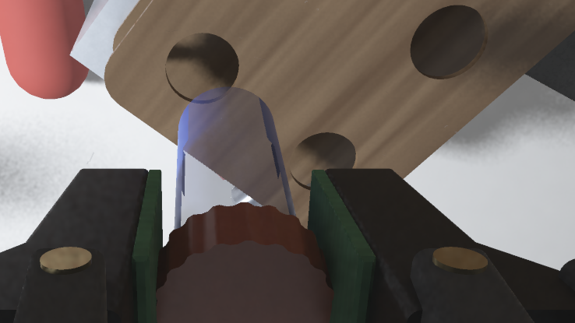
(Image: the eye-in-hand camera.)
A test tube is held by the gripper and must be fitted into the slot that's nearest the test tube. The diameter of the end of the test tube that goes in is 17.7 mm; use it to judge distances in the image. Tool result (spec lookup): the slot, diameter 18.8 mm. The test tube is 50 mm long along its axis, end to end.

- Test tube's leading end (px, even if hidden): (226, 129)
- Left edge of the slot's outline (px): (165, 72)
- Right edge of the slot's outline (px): (239, 66)
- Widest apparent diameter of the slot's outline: 74 px
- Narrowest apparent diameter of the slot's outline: 70 px
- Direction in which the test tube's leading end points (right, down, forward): [0.00, -0.57, 0.82]
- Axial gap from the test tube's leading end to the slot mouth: 48.0 mm
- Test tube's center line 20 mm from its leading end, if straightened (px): (231, 186)
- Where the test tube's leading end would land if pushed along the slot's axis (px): (217, 41)

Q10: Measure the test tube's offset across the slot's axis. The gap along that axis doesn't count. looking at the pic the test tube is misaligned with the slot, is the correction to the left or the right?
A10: to the left

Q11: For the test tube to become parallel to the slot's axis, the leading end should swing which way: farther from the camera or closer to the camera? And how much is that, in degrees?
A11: 0°

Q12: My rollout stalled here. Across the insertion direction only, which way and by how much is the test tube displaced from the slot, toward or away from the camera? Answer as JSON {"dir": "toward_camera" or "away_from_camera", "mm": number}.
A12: {"dir": "toward_camera", "mm": 6.9}

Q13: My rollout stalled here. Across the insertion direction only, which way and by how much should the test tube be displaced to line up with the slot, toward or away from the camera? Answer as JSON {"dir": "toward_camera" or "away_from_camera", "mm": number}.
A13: {"dir": "away_from_camera", "mm": 6.9}
